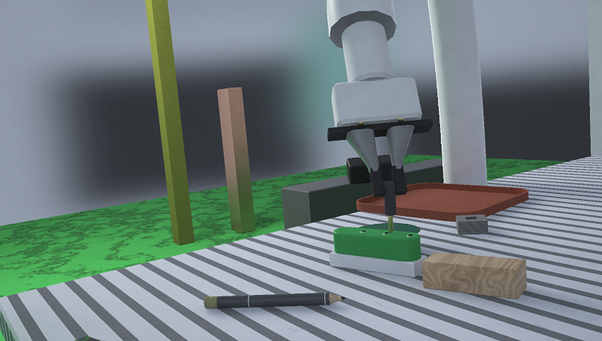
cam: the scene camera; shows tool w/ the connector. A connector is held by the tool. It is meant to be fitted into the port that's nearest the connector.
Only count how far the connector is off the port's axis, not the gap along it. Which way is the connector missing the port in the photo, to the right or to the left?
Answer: It's missing it to the right.
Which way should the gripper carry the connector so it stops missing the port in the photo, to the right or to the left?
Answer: It should carry it to the left.
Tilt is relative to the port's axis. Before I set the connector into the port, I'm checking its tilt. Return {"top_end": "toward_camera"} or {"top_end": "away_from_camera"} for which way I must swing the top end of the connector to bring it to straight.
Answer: {"top_end": "away_from_camera"}
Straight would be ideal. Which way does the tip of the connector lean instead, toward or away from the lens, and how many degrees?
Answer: Away from the lens, 16°
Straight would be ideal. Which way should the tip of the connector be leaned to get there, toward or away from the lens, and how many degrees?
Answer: Toward the lens, 16°
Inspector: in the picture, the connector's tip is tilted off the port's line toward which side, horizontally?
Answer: Left
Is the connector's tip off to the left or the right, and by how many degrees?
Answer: The left, 2°
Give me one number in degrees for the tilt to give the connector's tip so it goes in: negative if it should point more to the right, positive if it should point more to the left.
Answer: -2°
